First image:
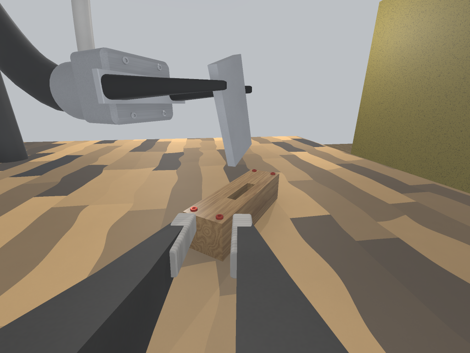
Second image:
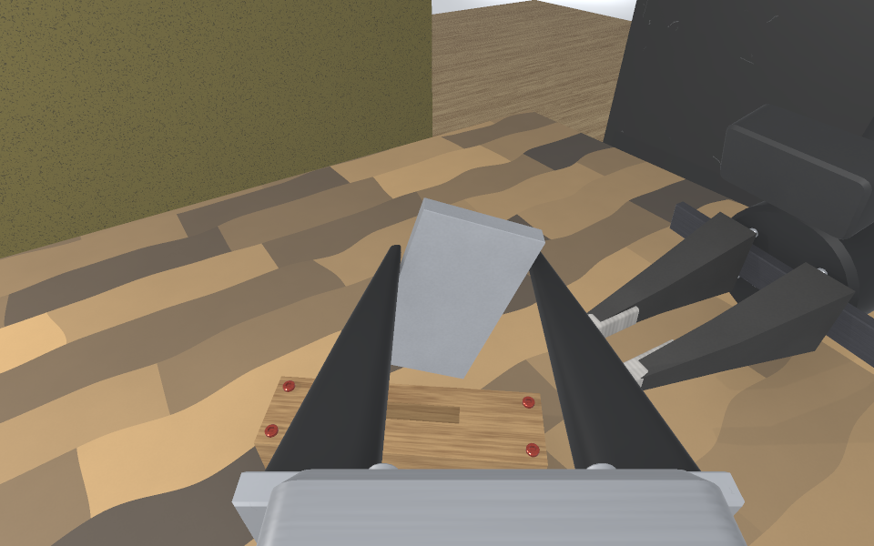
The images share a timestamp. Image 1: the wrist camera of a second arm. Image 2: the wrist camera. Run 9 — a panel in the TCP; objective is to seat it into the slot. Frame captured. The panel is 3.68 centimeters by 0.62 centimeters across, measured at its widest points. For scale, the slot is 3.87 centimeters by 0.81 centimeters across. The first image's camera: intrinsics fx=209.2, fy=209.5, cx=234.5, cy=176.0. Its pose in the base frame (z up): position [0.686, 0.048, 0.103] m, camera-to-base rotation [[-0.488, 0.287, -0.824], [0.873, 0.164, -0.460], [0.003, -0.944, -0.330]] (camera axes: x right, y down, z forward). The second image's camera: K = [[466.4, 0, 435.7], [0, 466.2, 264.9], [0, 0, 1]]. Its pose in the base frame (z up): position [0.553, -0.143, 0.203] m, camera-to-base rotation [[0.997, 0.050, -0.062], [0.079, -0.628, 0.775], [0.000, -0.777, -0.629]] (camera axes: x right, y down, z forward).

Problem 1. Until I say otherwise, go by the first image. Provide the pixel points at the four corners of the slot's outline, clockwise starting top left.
[226, 197], [247, 183], [255, 184], [235, 199]

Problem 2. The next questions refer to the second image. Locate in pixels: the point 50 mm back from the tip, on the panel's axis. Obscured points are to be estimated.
[462, 269]

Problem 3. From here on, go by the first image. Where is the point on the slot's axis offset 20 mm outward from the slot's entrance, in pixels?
[242, 169]

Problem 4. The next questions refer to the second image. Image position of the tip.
[417, 363]

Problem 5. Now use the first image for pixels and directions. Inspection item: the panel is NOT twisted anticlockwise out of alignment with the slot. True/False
False

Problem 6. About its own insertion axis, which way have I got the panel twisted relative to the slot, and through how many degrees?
Counterclockwise, through 5 degrees.

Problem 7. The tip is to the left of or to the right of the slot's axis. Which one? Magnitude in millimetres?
Left, 2 mm

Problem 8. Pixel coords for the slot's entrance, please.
[242, 190]

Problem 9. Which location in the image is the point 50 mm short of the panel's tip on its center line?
[230, 91]

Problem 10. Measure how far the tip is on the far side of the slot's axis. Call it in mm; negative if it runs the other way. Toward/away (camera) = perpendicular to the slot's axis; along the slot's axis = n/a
-2

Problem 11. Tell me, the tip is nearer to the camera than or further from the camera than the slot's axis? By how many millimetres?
Nearer, 2 mm

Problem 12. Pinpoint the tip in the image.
[240, 154]

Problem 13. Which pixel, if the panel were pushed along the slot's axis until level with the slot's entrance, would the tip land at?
[240, 191]

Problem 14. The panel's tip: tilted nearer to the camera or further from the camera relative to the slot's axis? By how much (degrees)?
Further, 16 degrees

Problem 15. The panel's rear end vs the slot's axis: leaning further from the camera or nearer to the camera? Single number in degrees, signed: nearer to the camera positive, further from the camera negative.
16

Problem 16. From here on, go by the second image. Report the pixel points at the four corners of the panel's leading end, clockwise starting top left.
[370, 347], [462, 366], [463, 379], [368, 360]

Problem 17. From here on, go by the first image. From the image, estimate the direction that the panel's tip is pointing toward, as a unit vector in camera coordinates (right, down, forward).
[0.15, 0.81, 0.56]

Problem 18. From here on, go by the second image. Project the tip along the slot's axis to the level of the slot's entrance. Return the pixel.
[419, 413]

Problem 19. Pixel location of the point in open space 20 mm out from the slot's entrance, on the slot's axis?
[412, 382]

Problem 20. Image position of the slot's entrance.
[413, 411]

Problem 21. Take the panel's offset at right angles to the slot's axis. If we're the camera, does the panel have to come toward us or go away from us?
away from us

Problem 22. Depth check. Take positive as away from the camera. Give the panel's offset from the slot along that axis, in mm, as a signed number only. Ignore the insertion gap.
-1
